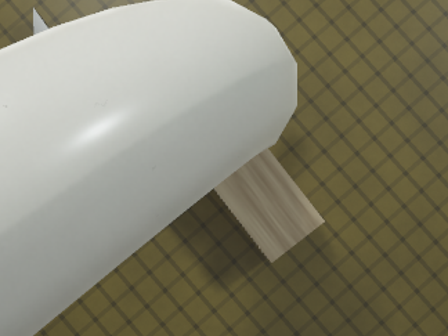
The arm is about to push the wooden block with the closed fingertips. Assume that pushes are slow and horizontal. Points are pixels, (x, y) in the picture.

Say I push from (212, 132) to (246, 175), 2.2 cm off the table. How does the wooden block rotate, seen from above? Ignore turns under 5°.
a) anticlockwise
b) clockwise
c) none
c
